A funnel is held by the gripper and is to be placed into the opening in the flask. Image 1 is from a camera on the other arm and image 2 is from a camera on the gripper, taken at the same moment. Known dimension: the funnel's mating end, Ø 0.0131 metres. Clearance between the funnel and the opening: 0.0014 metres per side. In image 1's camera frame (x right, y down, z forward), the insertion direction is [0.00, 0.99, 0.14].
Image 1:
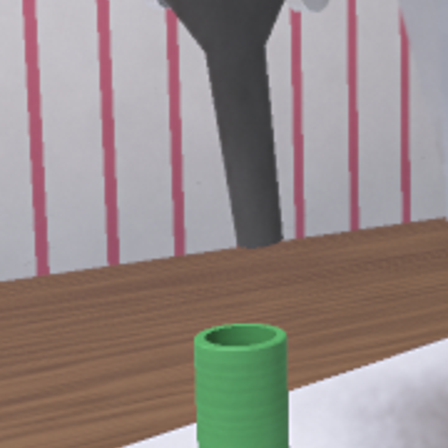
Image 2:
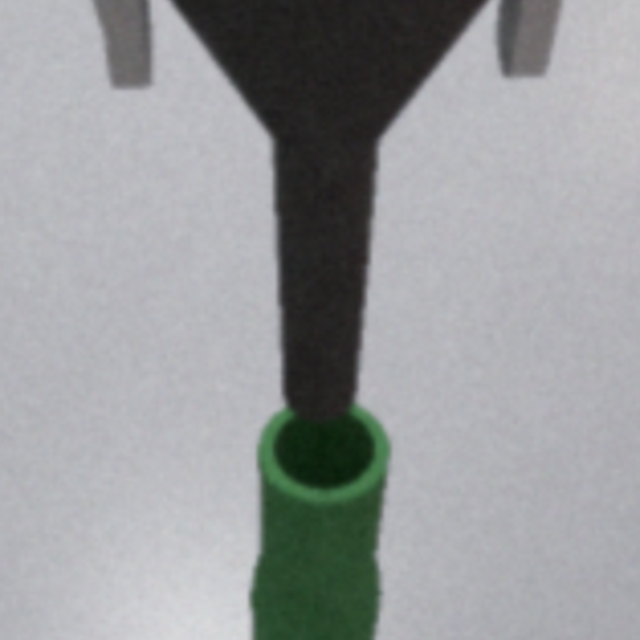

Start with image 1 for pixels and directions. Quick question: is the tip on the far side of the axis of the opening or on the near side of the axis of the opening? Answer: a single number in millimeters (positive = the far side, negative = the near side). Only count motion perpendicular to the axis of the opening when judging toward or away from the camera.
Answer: 3
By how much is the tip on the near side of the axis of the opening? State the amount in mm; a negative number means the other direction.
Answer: -3
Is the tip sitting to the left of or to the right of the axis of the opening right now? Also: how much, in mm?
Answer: 5 mm right
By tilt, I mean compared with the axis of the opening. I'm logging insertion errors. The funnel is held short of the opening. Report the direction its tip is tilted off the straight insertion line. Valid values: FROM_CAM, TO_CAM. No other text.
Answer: FROM_CAM
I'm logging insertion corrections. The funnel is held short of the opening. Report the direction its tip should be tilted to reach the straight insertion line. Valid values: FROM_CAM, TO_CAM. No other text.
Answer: TO_CAM
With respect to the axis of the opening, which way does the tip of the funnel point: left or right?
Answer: right
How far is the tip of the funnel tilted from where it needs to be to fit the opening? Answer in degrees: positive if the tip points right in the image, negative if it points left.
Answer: +6°
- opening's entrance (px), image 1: (240, 335)
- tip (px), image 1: (260, 240)
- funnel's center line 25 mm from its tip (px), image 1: (246, 133)
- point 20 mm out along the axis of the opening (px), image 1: (238, 249)
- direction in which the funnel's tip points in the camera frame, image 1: [0.09, 0.96, 0.25]
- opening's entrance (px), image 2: (324, 447)
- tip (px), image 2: (319, 394)
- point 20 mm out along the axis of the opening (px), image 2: (328, 369)
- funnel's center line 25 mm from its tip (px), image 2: (323, 256)
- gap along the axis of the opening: 21 mm
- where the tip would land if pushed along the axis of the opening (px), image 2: (315, 476)
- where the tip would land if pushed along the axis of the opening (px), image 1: (262, 331)
